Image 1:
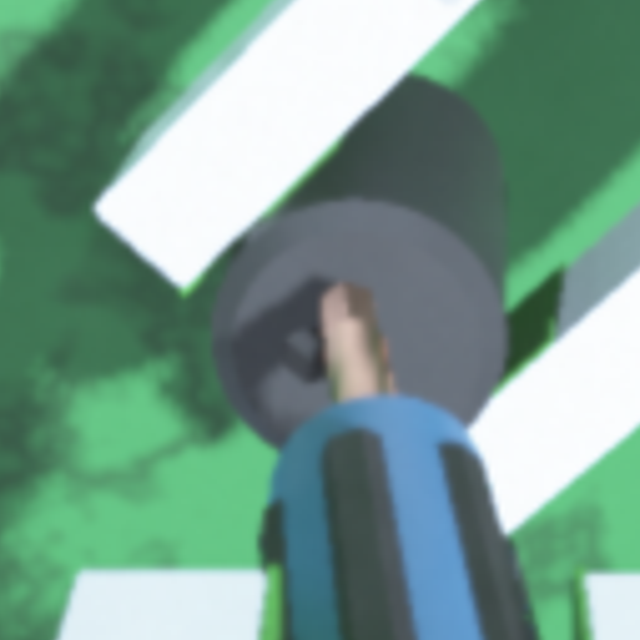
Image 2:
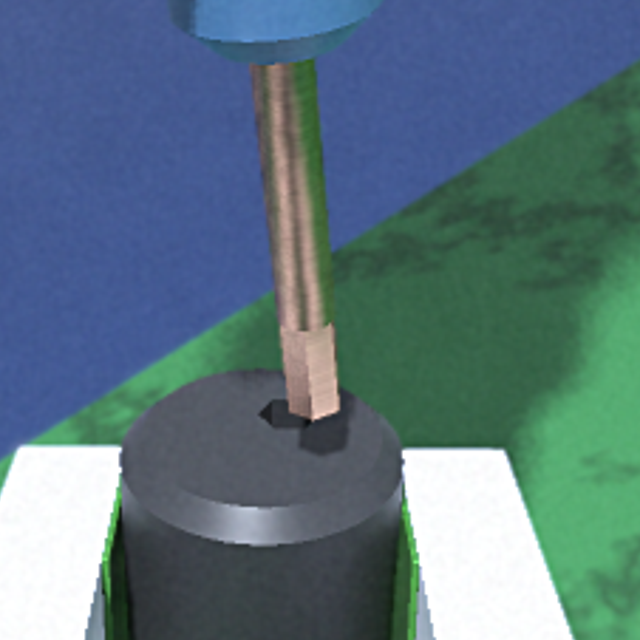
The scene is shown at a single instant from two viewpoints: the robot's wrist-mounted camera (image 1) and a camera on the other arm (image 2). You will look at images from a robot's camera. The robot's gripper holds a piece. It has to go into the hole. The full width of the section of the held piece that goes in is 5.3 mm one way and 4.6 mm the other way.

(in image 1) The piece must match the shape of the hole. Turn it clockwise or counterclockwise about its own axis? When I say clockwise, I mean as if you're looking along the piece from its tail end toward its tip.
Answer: Clockwise
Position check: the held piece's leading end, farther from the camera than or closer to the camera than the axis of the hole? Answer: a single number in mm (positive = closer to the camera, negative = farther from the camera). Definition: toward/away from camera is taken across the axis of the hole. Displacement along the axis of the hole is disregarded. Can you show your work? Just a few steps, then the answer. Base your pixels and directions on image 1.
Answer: Image 1: tip at (348, 306), hole at (312, 355)
Image 2: tip at (315, 405), hole at (288, 413)
Let g be the gap along the axis, d the offset away from image 1's camera, and s the offset to the right in image 1
s ≈ 2.3 mm
In image 1 it looks -5.1 mm out along the axis: 0.37 g + 0.93 d - 0.01 s = -5.1
In image 2 it looks 0.9 mm out along the axis: 0.83 g + 0.47 d - 0.31 s = 0.9
Solving: g = 6.5 mm, d = -8.0 mm
=> 8.0
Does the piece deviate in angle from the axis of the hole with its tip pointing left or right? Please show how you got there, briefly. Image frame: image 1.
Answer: Tip at (348, 306)
50 mm back along its center line: (391, 567)
If it were straight, that would be at (303, 549)
The difference has a component of 90.2 px right
At about 14.36 px/mm, that's 90.2 / 14.36 = 6.3 mm
Its tail end leans asin(6.3 / 50) = 7° that way, so its tip points left
=> Left
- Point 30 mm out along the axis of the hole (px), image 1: (284, 487)
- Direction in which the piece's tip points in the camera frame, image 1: [-0.08, -0.38, 0.92]
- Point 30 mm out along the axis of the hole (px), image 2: (295, 133)
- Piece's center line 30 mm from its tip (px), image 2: (286, 107)
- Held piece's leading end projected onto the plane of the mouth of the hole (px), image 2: (313, 461)
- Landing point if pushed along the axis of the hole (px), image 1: (352, 282)
